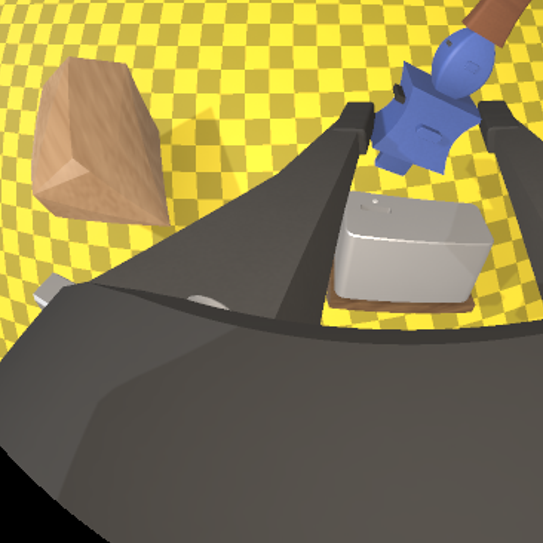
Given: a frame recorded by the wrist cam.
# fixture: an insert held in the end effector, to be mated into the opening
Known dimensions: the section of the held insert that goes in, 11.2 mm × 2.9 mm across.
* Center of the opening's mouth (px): [375, 208]
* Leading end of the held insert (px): [388, 168]
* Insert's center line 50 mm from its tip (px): [476, 43]
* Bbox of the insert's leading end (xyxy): [374, 160, 403, 176]
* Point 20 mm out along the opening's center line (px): [386, 165]
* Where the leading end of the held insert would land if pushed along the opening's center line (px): [376, 221]
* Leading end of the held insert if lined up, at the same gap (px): [388, 157]
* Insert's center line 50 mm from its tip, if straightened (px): [427, 21]
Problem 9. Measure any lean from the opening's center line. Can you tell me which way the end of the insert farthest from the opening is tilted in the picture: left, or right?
Right
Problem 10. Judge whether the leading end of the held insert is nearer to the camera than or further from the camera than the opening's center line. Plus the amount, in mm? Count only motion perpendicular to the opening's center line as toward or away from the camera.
Nearer, 7 mm
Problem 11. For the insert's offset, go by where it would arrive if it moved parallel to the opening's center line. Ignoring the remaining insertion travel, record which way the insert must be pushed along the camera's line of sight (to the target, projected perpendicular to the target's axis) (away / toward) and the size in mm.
Away, 7 mm
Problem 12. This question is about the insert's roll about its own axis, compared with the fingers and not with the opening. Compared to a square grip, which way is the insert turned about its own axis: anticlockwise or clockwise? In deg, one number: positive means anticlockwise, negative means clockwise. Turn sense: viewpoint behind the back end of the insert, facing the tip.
13
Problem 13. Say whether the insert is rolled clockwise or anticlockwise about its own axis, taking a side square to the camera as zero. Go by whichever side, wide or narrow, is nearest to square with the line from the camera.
Anticlockwise
